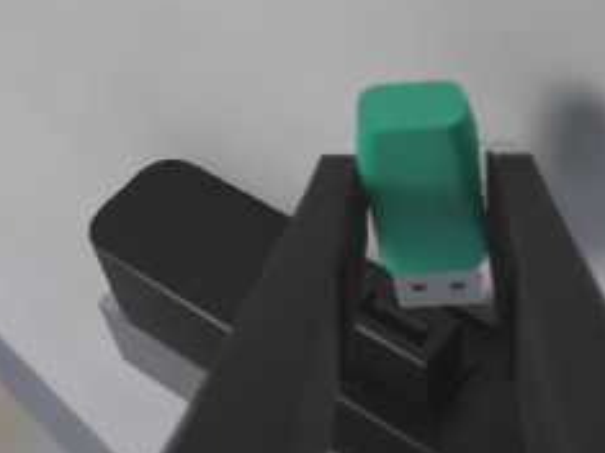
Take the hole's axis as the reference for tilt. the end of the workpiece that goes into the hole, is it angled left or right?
right
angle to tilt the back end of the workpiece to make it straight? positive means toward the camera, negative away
-5°
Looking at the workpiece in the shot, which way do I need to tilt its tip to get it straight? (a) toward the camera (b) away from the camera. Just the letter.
a
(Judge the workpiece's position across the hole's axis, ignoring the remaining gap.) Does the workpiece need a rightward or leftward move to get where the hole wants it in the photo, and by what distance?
Leftward, 6.9 mm
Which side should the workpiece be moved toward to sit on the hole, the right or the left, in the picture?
left
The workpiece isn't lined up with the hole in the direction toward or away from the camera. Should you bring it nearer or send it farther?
Farther
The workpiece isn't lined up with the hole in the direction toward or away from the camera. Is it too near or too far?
Too near
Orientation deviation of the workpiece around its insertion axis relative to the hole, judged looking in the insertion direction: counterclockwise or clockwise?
counterclockwise
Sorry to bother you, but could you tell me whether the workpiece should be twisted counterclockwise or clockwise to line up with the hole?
Clockwise
